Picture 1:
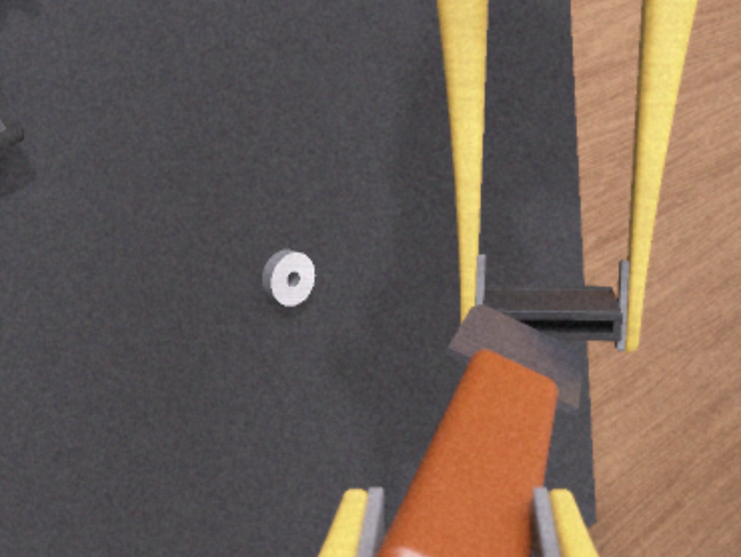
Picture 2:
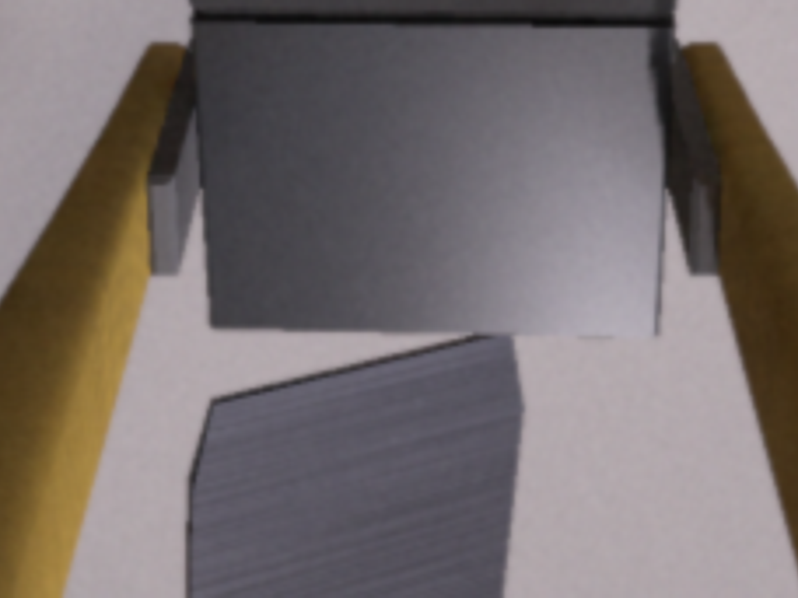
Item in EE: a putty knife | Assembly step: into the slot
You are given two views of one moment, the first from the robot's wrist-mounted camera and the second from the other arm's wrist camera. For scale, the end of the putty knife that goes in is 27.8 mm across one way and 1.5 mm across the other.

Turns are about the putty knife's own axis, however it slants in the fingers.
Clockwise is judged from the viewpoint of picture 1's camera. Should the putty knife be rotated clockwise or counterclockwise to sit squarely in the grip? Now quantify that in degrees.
counterclockwise, 24°

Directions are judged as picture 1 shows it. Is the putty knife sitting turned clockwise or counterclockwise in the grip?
clockwise

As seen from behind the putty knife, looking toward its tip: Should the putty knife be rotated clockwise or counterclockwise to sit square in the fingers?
counterclockwise

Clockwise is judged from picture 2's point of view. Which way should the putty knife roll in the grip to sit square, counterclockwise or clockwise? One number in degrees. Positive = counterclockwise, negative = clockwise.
-24
